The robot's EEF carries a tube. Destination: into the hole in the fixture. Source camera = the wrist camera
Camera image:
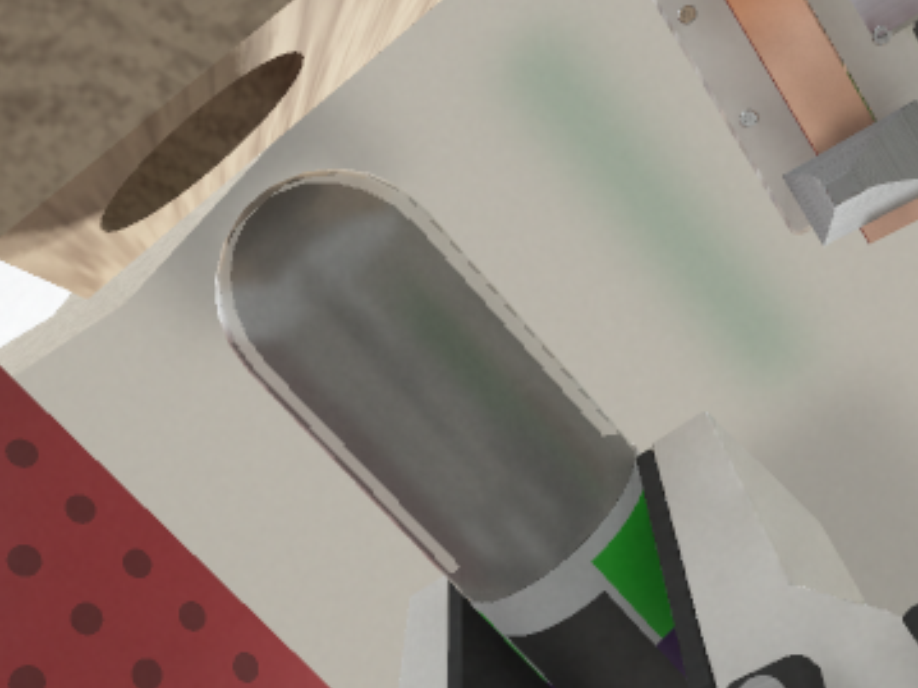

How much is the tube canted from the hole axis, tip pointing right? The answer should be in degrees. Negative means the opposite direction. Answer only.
0

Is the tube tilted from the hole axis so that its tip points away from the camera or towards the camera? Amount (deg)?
0°

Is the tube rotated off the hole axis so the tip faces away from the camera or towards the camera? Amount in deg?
0°

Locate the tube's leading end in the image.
(257, 201)

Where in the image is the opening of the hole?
(205, 144)

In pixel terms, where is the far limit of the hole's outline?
(221, 161)

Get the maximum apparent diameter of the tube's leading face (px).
49

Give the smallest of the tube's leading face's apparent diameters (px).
6

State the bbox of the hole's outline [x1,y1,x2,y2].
[100, 52, 303, 231]

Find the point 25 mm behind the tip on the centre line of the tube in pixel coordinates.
(413, 371)

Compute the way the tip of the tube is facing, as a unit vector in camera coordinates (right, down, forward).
[-0.66, -0.73, -0.17]

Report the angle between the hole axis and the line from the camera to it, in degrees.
79

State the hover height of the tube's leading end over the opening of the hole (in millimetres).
7.8

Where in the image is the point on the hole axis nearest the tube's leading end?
(257, 200)

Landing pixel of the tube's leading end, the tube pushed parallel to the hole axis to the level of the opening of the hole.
(205, 144)

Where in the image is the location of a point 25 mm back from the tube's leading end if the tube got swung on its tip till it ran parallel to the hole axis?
(413, 371)
